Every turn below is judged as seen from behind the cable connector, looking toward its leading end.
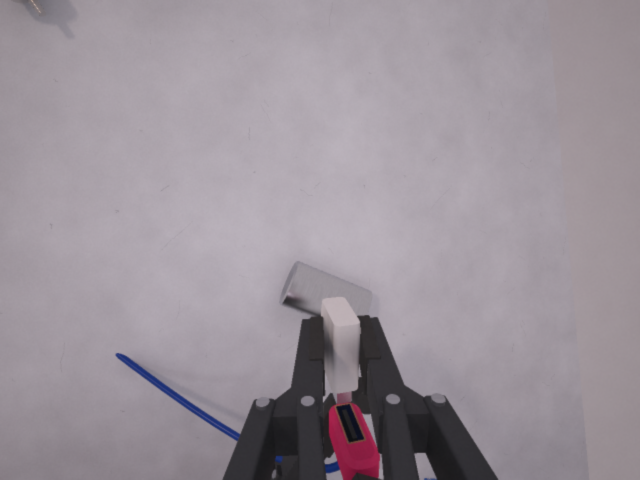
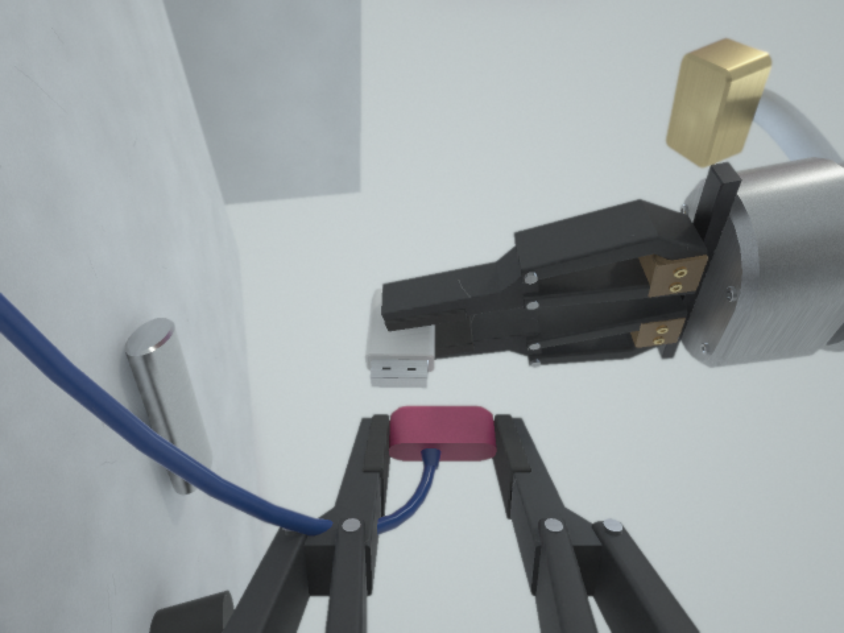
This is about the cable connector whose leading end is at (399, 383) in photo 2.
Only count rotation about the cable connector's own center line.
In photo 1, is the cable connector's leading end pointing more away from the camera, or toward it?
away
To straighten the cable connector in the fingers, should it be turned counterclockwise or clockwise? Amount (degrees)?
clockwise, 13 deg
